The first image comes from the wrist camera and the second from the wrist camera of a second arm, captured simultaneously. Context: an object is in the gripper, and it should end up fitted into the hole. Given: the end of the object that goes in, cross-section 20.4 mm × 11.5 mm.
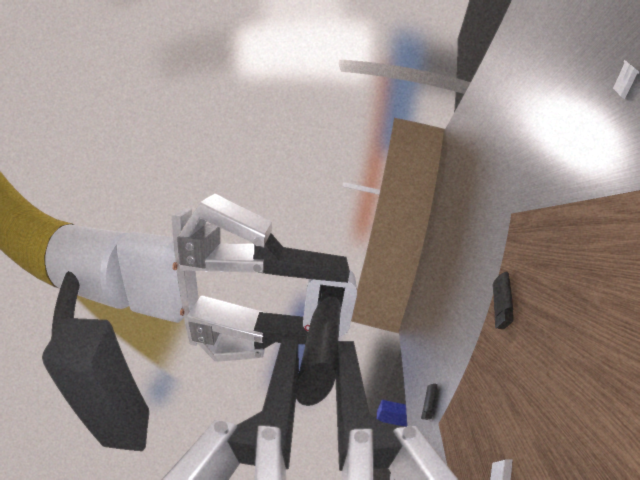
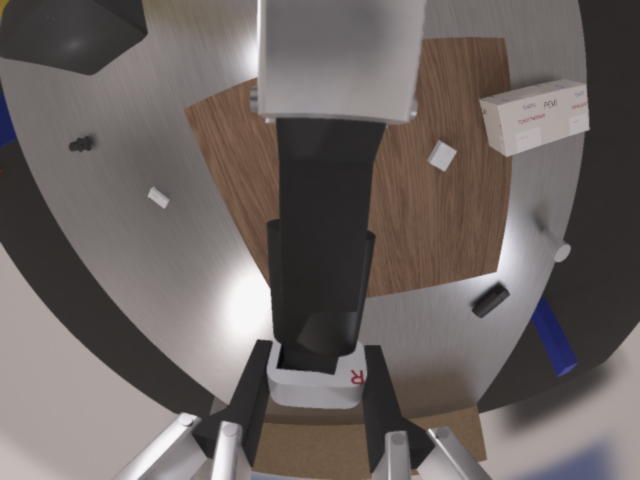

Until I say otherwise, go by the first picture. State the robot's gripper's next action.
Swing the object's rear end 3 degrees right, pivoting on its tip. Twist it 11 degrees counterclockwise, as seen from its rear end. Shift the object 1.8 mm right and 2.8 mm toward the camera. Then slide it straight in.

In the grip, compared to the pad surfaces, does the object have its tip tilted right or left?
Right

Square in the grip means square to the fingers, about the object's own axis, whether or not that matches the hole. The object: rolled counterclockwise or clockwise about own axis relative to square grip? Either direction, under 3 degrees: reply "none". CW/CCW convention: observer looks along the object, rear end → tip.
Clockwise

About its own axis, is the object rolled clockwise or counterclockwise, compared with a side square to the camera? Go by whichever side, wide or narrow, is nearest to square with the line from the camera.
Clockwise
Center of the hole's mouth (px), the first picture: (329, 302)
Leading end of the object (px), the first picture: (326, 307)
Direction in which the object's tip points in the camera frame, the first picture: [0.11, -0.35, 0.93]
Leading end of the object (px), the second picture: (312, 360)
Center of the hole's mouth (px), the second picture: (305, 358)
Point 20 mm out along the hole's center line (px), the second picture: (306, 323)
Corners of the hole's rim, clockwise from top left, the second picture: (280, 344), (333, 347), (333, 372), (275, 368)
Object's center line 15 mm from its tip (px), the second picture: (314, 336)
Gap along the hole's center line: 0.6 mm
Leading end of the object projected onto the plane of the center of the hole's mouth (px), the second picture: (312, 361)
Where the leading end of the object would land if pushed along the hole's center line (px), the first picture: (326, 306)
